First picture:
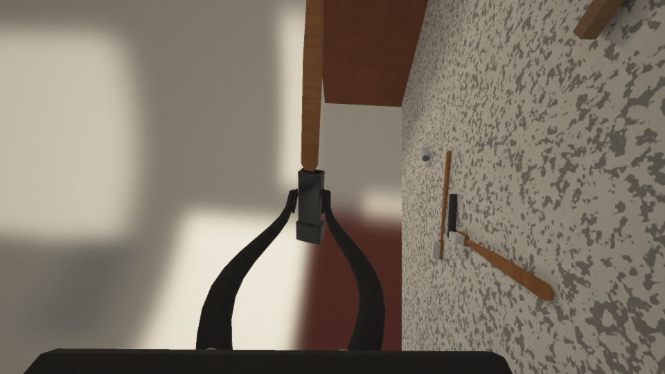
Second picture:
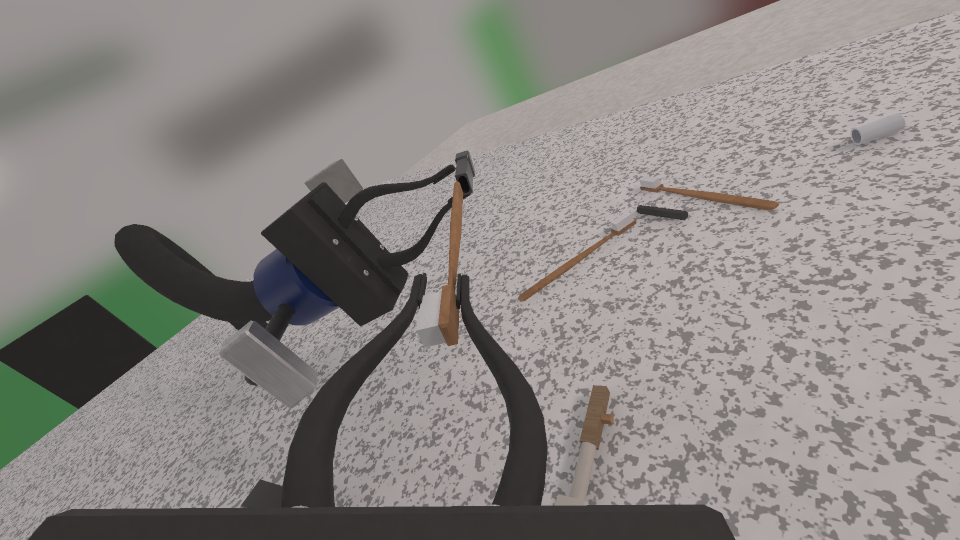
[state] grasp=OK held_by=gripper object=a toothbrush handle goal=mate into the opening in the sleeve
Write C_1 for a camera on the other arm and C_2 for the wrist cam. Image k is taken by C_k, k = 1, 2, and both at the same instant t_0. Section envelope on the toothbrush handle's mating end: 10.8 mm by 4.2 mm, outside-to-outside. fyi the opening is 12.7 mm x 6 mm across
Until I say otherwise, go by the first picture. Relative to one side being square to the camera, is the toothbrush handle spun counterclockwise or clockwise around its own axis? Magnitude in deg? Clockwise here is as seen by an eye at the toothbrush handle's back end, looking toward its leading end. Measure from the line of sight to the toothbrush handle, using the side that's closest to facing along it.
23° clockwise

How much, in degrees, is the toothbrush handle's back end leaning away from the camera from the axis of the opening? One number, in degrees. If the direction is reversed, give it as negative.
0

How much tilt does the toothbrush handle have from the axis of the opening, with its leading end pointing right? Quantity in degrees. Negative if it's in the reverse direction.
-1

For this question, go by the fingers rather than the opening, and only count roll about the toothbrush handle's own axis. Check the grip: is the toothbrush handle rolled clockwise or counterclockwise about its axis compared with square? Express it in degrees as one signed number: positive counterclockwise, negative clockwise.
17

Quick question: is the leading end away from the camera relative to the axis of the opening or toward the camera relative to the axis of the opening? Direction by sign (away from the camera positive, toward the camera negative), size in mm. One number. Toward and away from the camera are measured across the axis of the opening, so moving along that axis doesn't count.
-3.4

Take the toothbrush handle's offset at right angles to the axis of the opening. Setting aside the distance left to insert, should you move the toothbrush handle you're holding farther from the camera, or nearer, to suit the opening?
Farther
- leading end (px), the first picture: x=309, y=170
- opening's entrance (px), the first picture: x=311, y=171
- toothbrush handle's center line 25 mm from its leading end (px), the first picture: x=310, y=129
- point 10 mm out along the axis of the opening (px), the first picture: x=311, y=155
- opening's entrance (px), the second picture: x=464, y=184
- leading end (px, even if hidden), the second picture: x=458, y=186
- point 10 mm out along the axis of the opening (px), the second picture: x=463, y=189
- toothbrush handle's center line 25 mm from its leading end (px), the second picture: x=457, y=201
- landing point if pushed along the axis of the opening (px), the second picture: x=458, y=185
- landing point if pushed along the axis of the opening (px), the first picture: x=309, y=173

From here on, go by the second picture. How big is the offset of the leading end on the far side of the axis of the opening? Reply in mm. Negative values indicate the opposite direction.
1.4
